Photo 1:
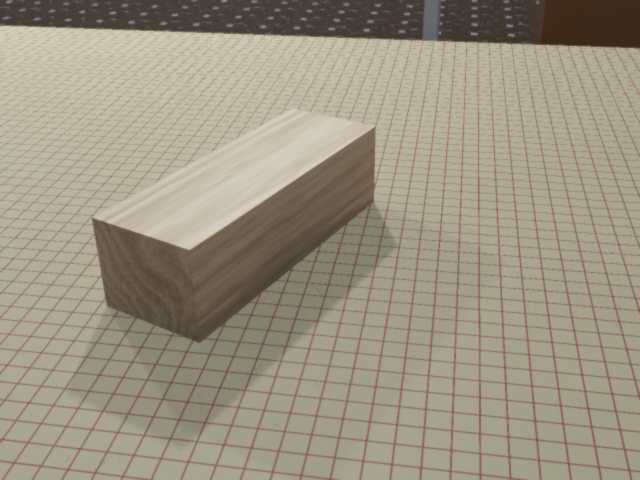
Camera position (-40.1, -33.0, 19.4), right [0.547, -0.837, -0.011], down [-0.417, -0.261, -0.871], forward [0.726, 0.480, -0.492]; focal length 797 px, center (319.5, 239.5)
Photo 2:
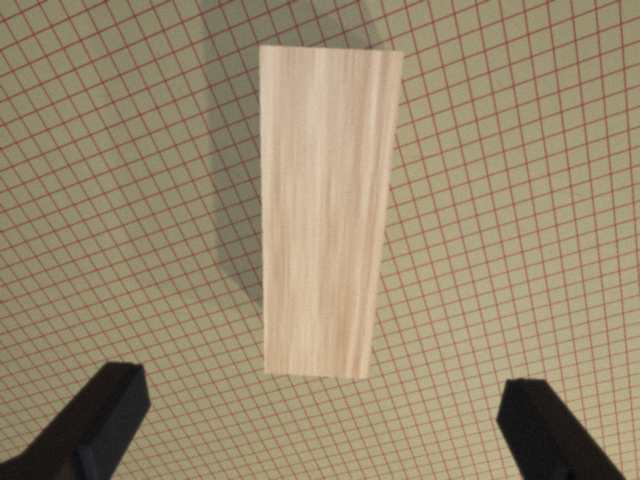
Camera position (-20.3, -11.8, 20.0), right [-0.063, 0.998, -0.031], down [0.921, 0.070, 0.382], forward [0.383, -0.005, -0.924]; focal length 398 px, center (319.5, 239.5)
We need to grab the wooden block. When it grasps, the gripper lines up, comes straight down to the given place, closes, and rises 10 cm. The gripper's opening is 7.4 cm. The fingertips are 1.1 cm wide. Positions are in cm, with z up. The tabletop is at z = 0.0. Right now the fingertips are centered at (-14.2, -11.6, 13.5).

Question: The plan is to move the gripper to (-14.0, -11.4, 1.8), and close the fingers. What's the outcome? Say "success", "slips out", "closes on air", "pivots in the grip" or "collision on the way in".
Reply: success

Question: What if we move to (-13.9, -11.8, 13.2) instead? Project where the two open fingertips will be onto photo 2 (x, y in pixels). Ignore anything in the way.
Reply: (145, 382) and (481, 396)

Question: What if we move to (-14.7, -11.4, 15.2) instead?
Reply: (112, 430) and (557, 449)

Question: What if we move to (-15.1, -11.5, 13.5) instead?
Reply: (146, 347) and (514, 362)

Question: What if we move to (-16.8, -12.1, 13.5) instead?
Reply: (107, 270) and (505, 284)

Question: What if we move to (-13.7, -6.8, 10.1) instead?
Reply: (360, 325) and (614, 335)
